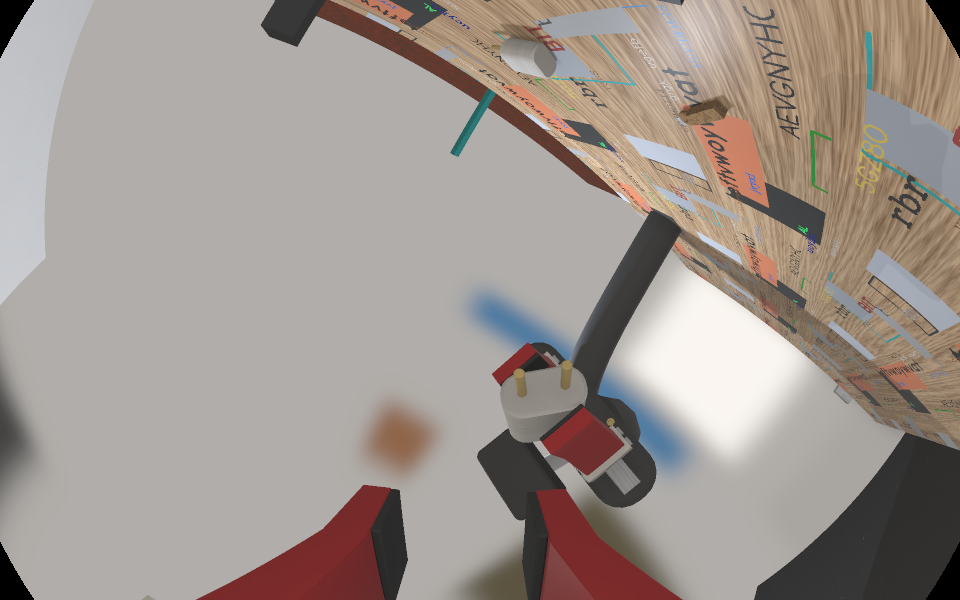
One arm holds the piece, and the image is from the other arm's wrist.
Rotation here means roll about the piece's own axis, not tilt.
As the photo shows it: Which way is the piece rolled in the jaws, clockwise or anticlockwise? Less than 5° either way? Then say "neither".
Clockwise
